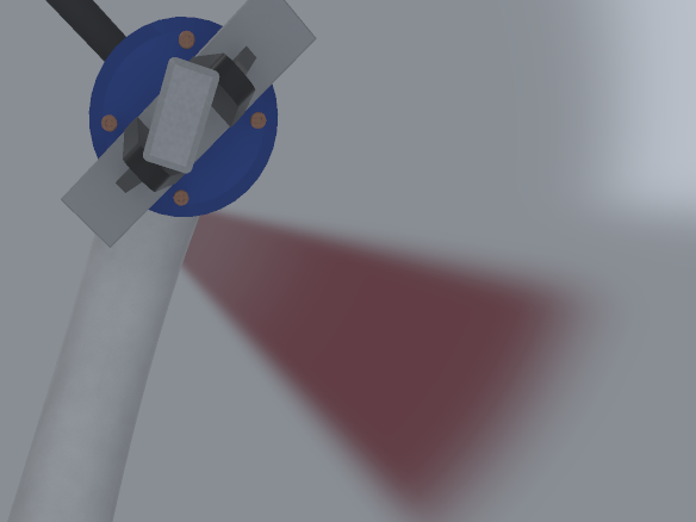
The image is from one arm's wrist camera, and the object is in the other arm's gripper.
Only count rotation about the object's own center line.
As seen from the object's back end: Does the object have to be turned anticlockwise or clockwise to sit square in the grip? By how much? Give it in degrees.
28° anticlockwise
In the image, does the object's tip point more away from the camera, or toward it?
Toward
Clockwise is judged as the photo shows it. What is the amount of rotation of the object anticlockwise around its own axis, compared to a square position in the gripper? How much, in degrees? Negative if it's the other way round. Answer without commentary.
+28
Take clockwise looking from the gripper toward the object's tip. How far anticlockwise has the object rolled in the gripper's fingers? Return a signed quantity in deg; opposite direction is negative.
-28
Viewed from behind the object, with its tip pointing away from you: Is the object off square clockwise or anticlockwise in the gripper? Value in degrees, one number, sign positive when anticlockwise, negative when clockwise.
-28
